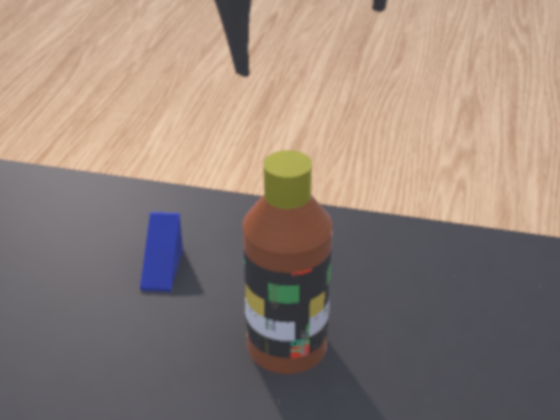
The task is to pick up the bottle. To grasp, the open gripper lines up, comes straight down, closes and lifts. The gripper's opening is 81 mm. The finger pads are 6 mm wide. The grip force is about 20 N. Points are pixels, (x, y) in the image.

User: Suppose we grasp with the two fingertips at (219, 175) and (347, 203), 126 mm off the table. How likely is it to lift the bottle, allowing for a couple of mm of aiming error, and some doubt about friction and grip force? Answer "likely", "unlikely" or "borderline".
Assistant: likely
